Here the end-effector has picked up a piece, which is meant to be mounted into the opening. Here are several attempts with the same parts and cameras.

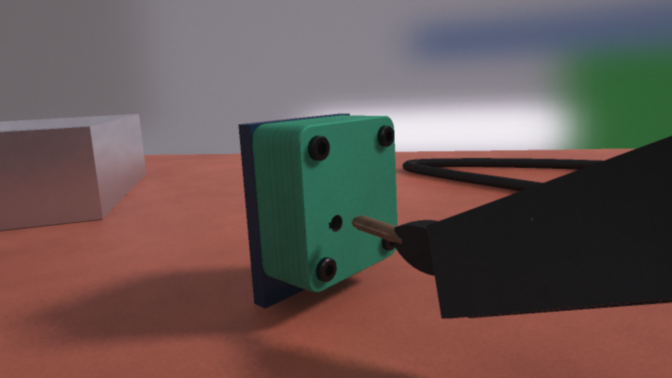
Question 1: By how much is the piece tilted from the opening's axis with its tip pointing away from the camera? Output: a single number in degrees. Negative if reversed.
3

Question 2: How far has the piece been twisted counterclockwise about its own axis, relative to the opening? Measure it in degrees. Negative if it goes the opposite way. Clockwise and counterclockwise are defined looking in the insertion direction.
0

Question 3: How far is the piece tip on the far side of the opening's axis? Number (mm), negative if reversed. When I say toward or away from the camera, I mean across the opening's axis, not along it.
-1.2

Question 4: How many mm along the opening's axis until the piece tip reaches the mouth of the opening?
6.5 mm

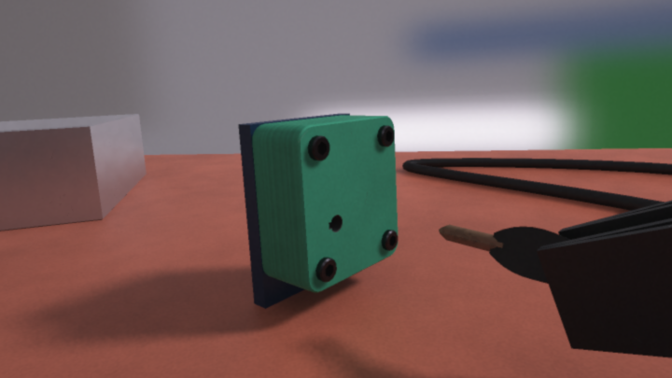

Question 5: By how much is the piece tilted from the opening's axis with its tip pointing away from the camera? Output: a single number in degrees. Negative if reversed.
7

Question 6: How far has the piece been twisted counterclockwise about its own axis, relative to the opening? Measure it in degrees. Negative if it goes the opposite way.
-25

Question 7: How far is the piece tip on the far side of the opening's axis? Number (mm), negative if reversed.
7.0

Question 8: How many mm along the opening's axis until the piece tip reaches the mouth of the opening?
25.1 mm

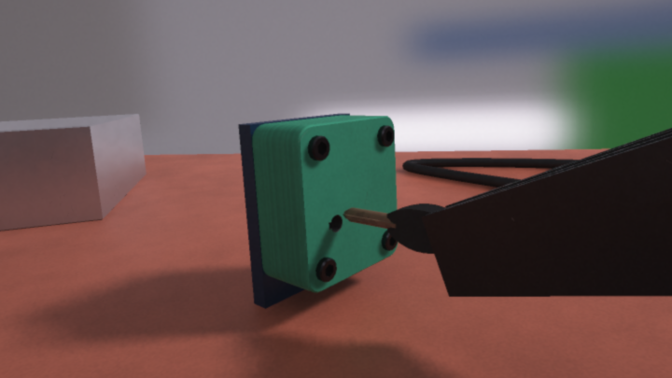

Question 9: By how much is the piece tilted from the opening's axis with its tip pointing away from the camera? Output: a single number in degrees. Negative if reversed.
-2

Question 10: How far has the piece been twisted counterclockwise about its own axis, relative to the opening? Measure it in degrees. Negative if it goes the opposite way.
0

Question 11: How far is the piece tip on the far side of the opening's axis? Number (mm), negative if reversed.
0.9

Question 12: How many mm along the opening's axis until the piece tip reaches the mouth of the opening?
1.5 mm
